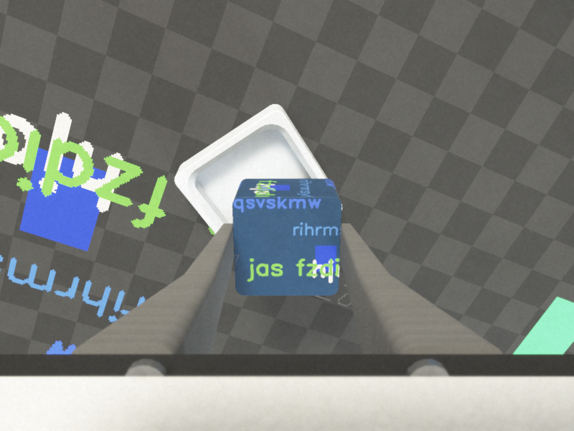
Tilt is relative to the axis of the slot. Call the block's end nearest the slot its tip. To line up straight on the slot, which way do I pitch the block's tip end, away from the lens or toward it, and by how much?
Toward the lens, 6°
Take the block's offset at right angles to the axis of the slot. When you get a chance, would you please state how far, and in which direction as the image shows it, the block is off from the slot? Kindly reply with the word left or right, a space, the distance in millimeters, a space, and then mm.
right 8 mm
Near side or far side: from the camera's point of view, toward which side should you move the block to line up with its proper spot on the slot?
Near side
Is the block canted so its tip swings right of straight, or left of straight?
Right
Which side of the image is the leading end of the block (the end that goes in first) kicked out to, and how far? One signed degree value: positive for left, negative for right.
-3°
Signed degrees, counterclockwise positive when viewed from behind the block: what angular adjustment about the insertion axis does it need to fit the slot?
+33
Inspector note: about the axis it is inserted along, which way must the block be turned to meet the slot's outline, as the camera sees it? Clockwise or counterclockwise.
counterclockwise
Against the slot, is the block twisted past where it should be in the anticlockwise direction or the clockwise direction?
clockwise
